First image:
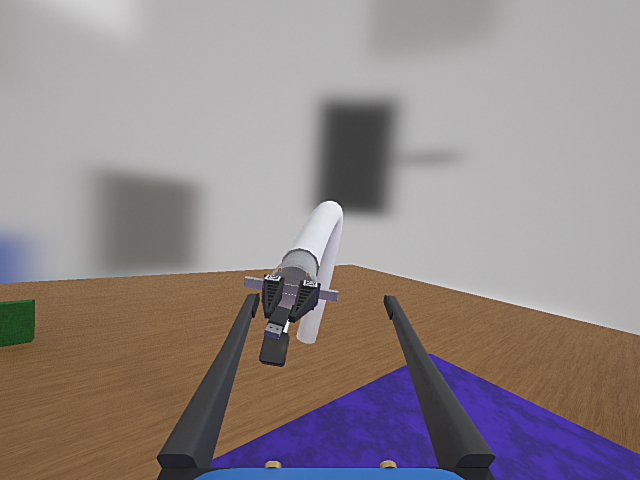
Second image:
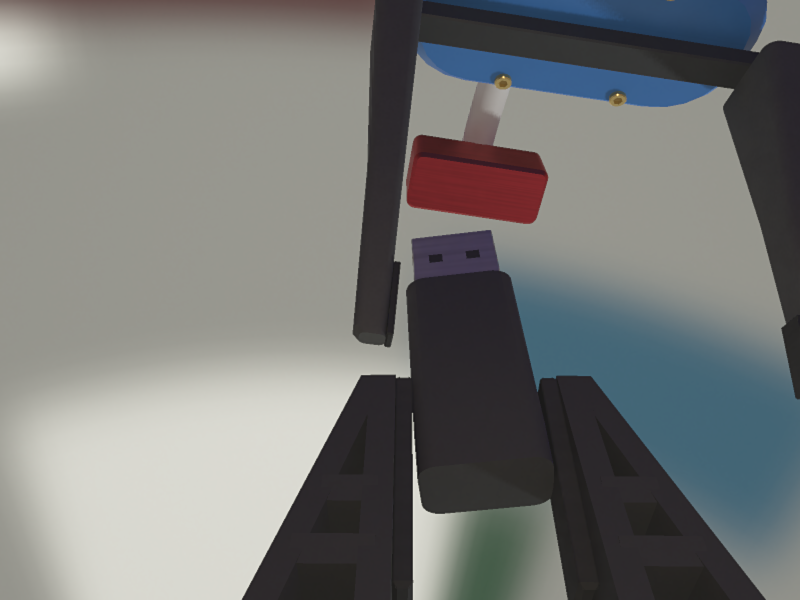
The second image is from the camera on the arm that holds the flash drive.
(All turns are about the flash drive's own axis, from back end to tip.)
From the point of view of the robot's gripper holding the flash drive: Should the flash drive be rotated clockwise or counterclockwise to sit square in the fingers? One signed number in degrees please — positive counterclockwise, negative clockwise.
-7
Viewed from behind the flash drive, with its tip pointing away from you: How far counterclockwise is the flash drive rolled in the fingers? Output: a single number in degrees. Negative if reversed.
7
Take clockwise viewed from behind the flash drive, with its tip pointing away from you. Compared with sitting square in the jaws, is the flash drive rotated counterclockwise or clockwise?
Counterclockwise
